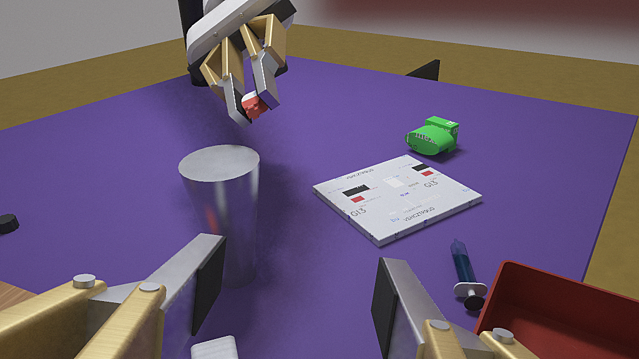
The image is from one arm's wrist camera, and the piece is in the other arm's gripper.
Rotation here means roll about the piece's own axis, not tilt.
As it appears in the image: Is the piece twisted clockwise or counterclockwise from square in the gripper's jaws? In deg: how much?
clockwise, 10 degrees
